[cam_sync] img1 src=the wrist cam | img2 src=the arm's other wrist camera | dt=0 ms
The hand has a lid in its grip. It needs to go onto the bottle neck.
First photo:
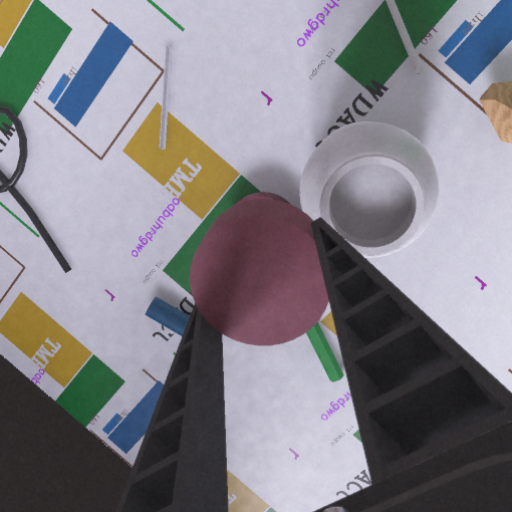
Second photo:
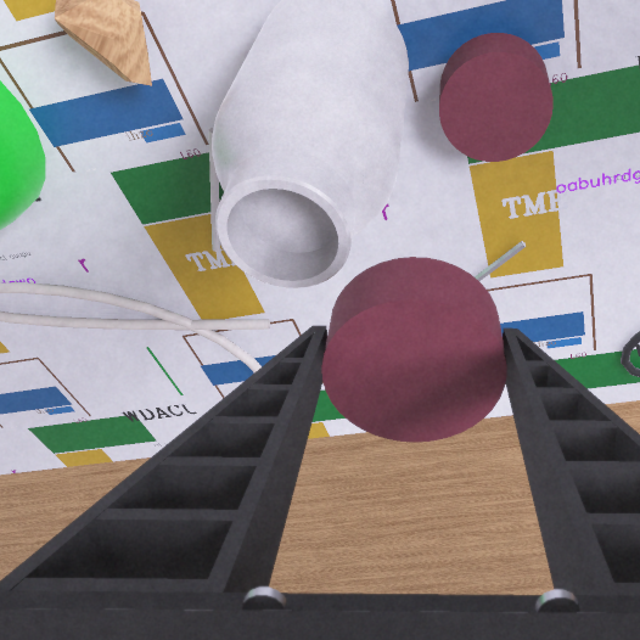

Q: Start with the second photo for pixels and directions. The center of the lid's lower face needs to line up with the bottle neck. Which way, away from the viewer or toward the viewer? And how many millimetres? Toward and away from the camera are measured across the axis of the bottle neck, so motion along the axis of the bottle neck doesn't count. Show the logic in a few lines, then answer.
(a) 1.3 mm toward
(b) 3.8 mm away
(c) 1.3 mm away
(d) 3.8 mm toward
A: Leading end at (415, 330), bottle neck at (283, 237)
Gap along the axis ≈ 28.7 mm
Pushed straight on, it lands at (418, 267)
Its miss has a component of 3.4 px away from the viewer
Scale that way ≈ 2.64 px/mm
Offset = 3.4 / 2.64 = 1.3 mm
=> a
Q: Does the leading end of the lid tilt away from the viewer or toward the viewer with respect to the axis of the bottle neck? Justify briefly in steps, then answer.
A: If it were straight, the lid would be seen about 43° from end-on
It's seen about 36° from end-on
Its rear end leans 43 - 36 = 7° toward the viewer, so its leading end points away from the viewer
=> away
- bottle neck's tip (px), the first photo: (371, 206)
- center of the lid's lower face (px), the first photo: (264, 261)
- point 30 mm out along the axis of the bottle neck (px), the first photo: (375, 219)
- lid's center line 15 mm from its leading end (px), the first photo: (260, 277)
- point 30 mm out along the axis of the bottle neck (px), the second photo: (263, 303)
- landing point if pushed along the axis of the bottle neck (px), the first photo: (274, 244)
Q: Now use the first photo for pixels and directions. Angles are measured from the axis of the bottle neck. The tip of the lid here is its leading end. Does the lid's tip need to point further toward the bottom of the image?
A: Yes
